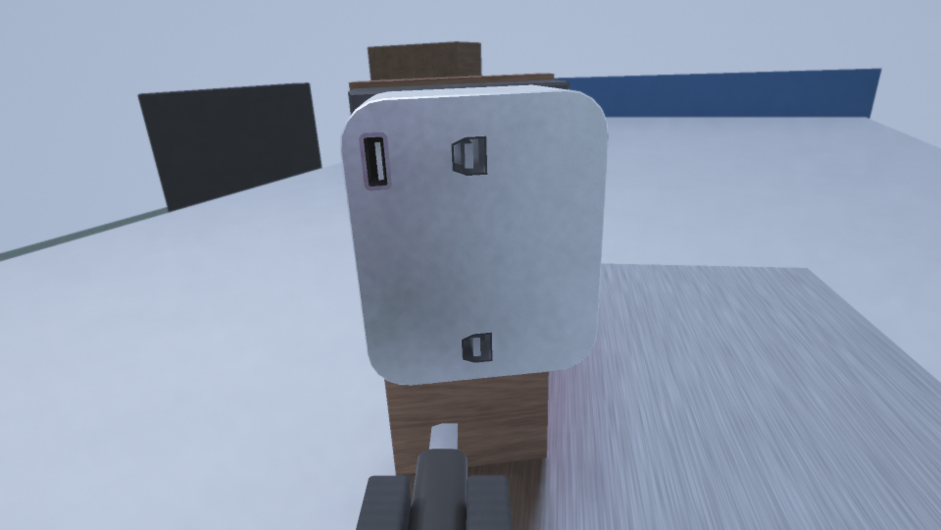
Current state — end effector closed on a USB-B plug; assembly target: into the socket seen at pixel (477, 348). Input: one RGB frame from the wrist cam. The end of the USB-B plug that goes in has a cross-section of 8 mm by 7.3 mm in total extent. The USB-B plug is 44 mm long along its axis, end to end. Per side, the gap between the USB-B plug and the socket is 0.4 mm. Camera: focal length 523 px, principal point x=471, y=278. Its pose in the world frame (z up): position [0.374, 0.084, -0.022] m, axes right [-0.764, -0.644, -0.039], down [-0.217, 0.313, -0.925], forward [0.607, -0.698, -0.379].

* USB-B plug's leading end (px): x=444, y=434
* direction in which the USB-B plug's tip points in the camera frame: [0.00, -0.38, 0.92]
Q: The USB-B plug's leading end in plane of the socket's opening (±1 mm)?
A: no
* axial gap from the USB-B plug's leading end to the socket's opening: 16.7 mm
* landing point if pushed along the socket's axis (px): x=441, y=399
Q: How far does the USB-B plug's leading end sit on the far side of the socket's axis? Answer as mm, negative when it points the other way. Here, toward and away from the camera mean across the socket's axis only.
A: 16.0
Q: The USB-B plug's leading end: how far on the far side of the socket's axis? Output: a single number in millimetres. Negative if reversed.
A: 16.0
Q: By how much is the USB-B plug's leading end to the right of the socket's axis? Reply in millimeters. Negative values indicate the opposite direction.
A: -13.6
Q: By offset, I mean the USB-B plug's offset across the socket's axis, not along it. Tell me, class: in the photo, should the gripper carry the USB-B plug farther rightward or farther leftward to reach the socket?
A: It should carry it farther rightward.
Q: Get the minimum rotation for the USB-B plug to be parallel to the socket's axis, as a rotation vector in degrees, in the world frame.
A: [0, 0, 7]
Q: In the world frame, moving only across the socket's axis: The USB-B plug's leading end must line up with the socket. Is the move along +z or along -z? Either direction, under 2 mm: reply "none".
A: +z
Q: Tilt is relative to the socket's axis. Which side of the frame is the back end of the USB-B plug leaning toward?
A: Left
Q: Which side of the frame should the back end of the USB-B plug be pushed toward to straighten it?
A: Right
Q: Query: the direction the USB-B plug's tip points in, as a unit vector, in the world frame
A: [0.64, -0.76, 0.00]
